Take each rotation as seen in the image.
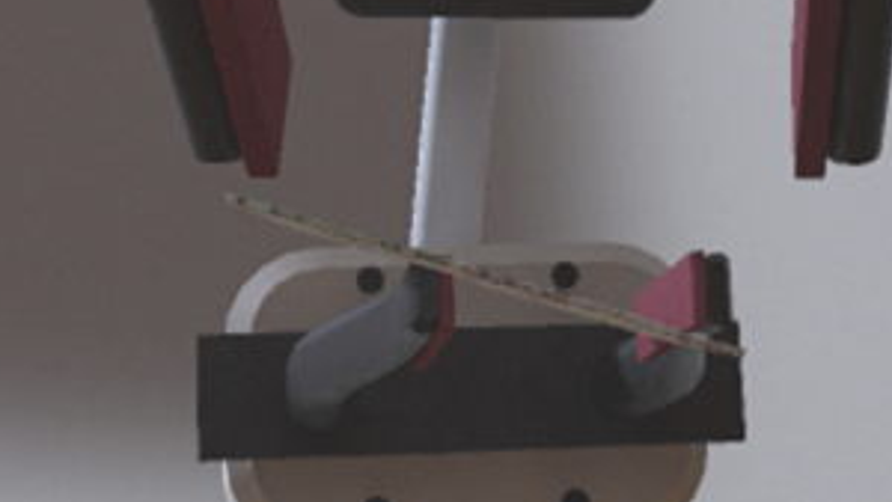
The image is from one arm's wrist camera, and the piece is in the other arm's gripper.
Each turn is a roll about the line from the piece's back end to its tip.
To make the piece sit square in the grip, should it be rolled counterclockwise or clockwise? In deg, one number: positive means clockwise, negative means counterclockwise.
-18
